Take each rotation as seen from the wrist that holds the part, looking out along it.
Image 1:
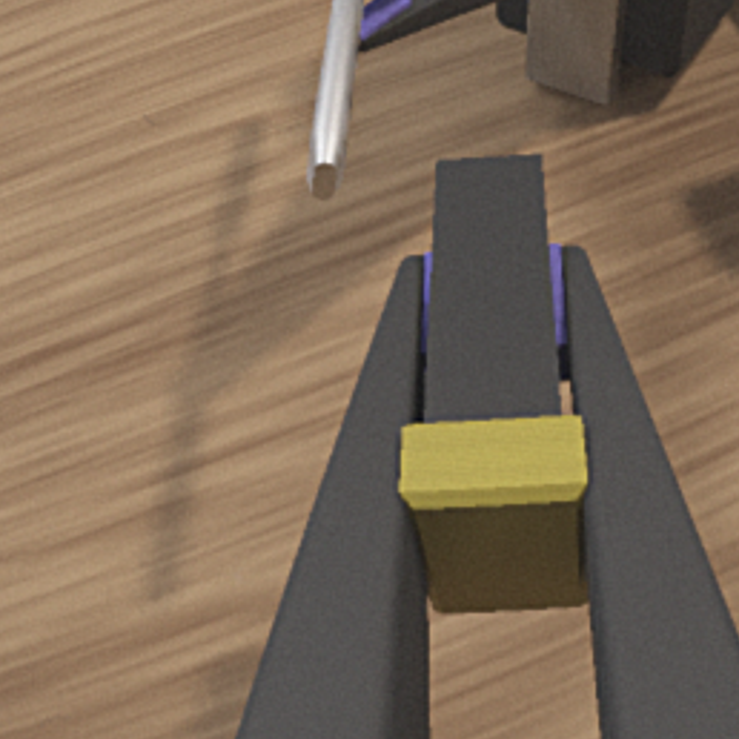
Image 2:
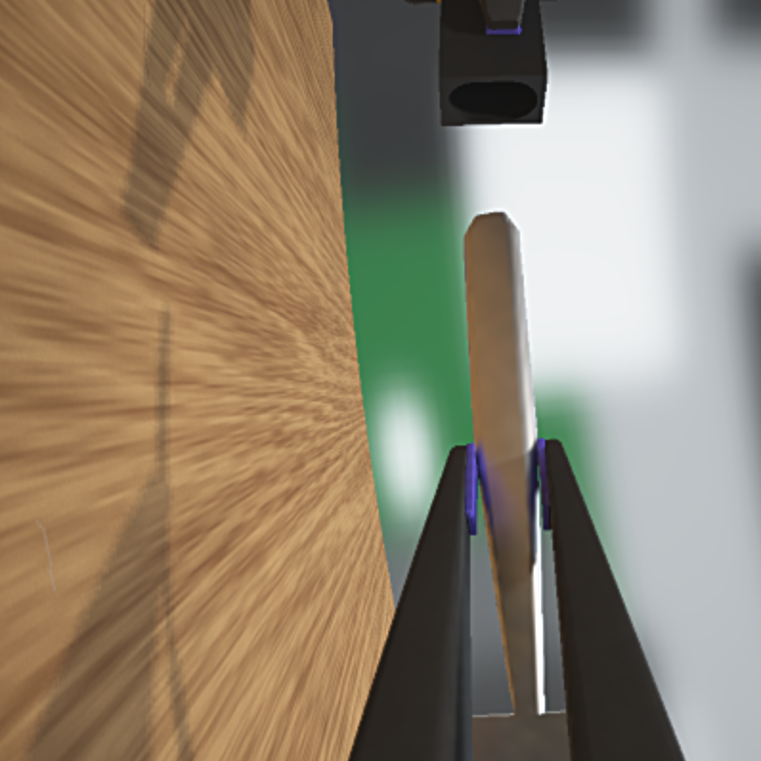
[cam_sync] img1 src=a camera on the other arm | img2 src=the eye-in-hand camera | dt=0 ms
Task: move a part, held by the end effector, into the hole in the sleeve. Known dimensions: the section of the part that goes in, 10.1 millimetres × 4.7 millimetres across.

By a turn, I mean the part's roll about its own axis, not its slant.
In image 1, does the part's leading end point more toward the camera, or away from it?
toward
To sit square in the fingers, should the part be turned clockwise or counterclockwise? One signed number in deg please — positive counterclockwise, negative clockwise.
-10
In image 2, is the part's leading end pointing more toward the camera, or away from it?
away
